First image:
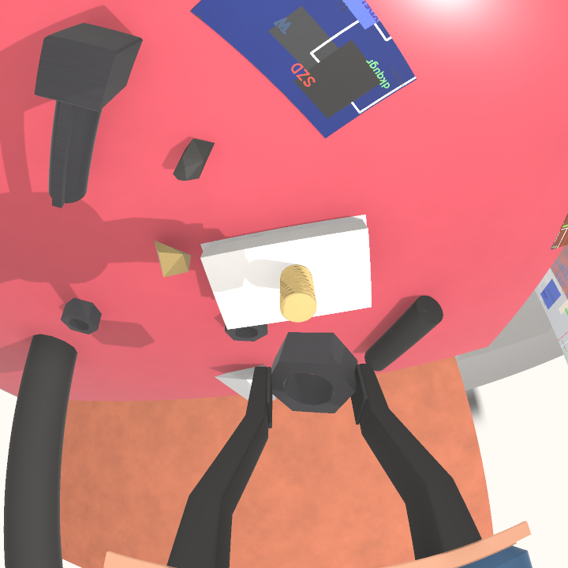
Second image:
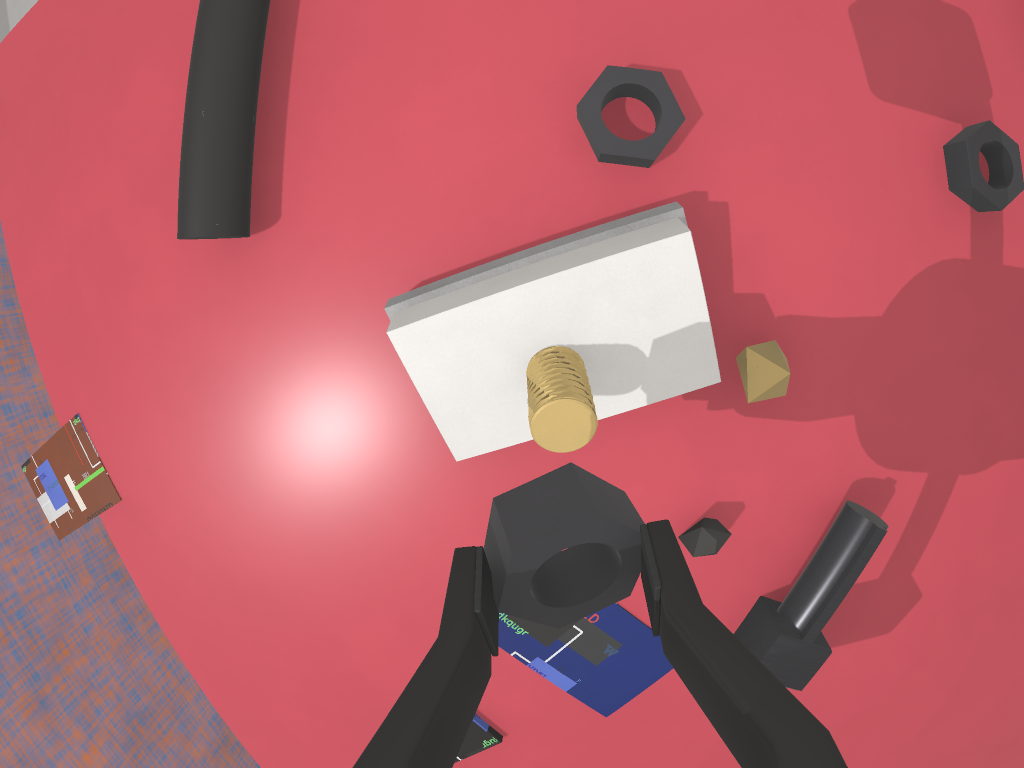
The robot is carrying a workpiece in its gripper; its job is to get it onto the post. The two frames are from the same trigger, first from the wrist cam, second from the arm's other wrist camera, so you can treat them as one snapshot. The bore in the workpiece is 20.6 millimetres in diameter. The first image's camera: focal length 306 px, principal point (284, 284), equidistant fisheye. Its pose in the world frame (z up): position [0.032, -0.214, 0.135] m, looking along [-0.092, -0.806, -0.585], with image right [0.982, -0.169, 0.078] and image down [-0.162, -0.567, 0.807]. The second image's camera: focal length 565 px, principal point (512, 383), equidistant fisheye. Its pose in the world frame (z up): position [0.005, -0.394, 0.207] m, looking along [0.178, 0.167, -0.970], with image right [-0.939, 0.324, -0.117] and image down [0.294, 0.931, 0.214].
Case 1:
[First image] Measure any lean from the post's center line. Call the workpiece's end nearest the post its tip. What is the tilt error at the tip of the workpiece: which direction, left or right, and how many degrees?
Right, 14°
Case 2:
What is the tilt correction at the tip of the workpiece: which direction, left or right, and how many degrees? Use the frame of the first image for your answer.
Left, 14°
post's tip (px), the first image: (298, 308)
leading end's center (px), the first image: (315, 359)
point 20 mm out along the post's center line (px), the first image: (300, 334)
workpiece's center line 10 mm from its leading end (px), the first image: (311, 376)
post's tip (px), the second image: (564, 427)
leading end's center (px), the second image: (553, 524)
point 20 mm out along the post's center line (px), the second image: (570, 475)
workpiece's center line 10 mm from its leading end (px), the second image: (566, 554)
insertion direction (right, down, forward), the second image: [-0.01, -0.54, 0.84]
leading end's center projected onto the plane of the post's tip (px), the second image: (544, 430)
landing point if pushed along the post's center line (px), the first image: (309, 308)
